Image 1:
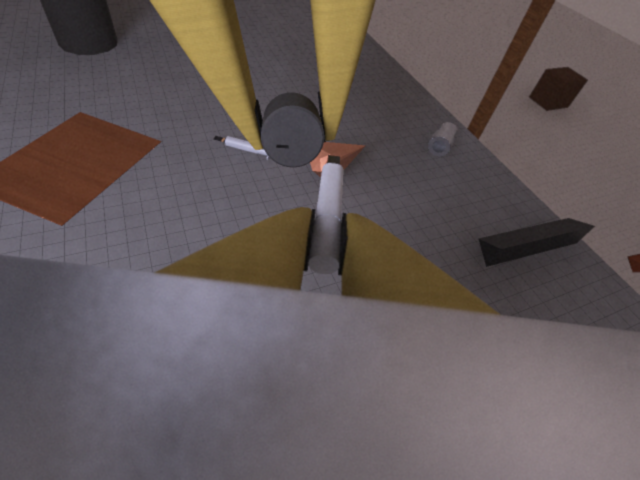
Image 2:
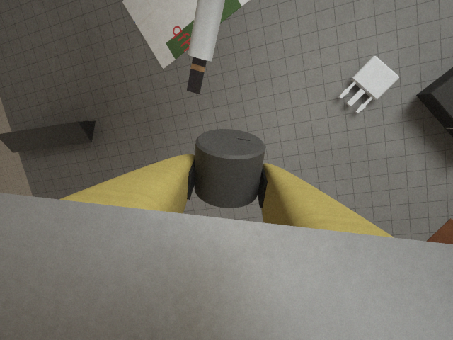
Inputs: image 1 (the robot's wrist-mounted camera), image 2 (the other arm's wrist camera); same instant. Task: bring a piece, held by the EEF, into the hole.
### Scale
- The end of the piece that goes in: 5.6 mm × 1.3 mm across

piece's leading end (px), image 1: (334, 156)
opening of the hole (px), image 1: (282, 146)
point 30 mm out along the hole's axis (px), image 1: (282, 172)
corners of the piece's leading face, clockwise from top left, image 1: (328, 154), (340, 156), (339, 158), (327, 157)
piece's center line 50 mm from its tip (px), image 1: (327, 226)
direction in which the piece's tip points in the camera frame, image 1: [0.08, -0.67, 0.74]
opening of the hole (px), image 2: (243, 139)
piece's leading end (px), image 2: (193, 92)
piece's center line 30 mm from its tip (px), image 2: (209, 12)
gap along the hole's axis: 18.7 mm
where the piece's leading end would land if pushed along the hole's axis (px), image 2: (192, 133)
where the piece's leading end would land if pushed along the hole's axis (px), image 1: (329, 141)

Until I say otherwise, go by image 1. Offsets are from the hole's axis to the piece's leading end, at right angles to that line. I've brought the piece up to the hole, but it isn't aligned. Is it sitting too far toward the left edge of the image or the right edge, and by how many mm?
The right edge, 23.6 mm

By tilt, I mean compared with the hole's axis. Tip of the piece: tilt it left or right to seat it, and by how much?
Left by 10°

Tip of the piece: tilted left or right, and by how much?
Right by 10°

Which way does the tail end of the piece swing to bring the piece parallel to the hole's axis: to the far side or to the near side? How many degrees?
near side, 5°

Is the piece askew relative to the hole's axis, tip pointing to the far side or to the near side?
near side
